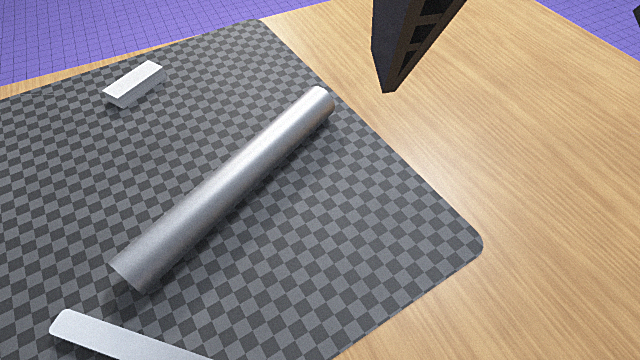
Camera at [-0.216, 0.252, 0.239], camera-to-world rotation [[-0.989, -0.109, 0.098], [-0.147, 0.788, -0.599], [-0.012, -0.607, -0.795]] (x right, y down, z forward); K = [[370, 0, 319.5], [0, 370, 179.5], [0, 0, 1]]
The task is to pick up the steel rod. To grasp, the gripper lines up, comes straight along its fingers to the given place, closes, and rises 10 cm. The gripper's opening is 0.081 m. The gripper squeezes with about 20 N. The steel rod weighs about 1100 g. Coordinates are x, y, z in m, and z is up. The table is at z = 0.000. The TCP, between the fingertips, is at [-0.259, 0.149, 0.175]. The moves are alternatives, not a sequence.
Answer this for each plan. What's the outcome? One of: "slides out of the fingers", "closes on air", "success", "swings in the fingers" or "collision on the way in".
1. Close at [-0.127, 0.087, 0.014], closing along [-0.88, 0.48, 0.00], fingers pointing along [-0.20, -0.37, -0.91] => success
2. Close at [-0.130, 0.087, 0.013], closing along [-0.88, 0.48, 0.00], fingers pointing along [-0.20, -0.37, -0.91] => success
